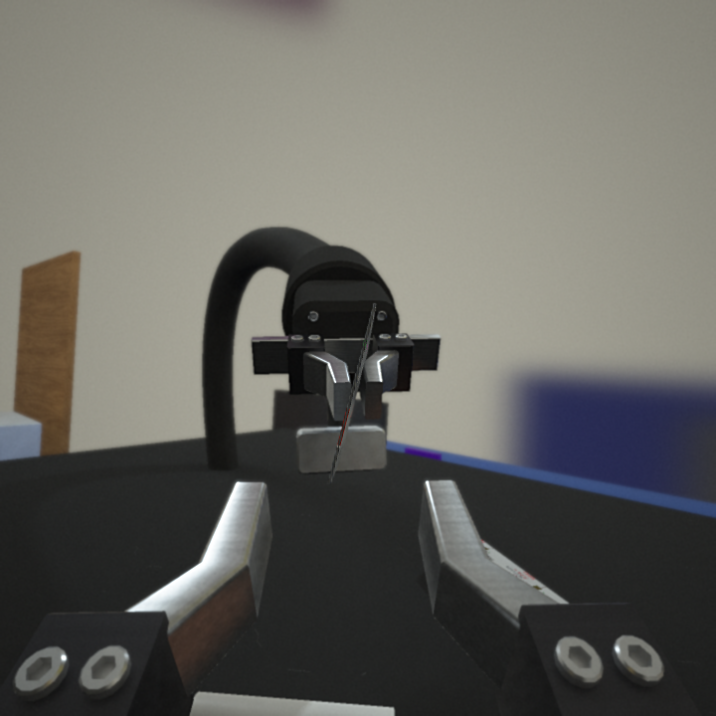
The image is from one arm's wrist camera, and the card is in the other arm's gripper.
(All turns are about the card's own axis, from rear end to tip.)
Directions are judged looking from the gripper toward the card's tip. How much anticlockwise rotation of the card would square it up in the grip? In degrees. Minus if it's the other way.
-16.3
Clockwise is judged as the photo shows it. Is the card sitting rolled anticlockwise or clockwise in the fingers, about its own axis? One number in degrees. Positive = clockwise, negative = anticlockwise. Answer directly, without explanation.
+16.3
